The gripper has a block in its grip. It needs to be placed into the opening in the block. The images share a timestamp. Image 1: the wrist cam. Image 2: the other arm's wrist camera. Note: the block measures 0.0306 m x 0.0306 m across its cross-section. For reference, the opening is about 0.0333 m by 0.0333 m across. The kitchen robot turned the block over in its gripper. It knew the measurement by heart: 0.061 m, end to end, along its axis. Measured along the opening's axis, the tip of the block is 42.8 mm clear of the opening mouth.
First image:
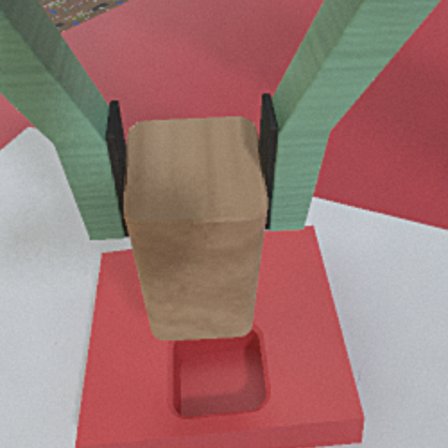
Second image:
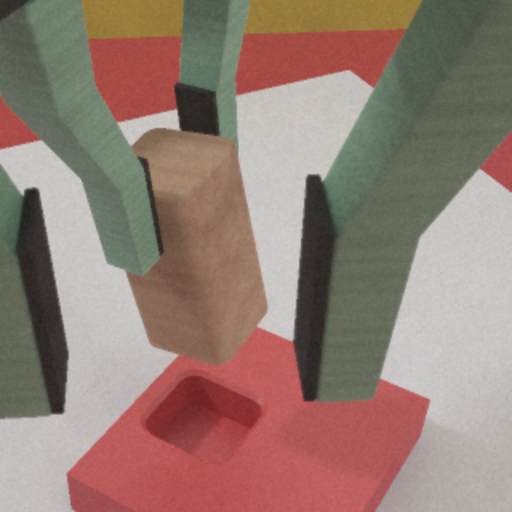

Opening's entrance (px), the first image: [216, 367]
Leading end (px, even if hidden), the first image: [200, 293]
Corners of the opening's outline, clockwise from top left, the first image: [172, 333], [257, 323], [268, 406], [171, 416]
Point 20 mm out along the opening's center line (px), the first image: [209, 336]
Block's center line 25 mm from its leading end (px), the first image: [198, 250]
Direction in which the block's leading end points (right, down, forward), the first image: [0.02, 0.60, 0.80]
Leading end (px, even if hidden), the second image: [208, 325]
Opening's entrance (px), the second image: [204, 413]
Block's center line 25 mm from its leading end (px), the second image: [192, 264]
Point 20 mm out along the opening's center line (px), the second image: [205, 373]
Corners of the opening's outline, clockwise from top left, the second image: [190, 367], [268, 403], [220, 465], [138, 424]
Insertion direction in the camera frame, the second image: [-0.01, 0.72, 0.69]
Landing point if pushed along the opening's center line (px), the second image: [206, 416]
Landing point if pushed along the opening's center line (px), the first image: [218, 364]
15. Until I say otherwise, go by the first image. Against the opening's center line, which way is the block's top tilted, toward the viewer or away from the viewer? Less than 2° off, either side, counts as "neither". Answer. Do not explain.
Toward
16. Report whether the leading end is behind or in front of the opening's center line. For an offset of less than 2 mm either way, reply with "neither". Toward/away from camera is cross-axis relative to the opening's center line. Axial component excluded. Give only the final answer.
neither
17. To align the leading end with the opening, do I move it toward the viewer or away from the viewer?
Toward
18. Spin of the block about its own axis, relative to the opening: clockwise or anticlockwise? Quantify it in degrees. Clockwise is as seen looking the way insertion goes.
0°
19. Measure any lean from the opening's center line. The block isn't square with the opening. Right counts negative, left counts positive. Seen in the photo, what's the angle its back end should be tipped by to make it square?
5°
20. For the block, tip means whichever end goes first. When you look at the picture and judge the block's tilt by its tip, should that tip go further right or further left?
The tip should go further right.
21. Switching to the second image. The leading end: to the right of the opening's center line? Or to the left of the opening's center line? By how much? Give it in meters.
0.001 m right
